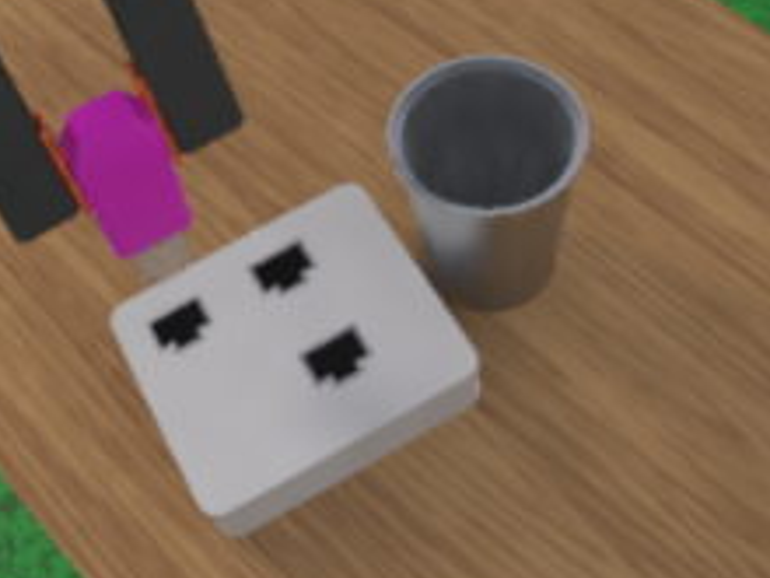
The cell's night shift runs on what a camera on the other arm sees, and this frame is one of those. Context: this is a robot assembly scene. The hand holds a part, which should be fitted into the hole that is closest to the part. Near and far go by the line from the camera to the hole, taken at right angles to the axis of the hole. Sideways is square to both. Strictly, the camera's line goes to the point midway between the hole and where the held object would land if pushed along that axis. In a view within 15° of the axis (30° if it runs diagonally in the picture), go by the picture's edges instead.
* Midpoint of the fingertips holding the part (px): [128, 177]

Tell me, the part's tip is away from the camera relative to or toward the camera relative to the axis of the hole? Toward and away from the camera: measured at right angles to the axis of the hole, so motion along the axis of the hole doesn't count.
Away

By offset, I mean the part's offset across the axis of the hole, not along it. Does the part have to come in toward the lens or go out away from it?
in
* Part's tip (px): [164, 260]

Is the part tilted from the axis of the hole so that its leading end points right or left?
Left

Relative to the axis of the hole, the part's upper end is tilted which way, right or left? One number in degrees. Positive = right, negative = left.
3
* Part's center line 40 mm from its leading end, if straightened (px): [100, 146]

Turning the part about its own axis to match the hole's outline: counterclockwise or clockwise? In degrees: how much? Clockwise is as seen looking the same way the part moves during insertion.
0°
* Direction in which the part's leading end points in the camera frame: [0.04, 0.46, 0.89]
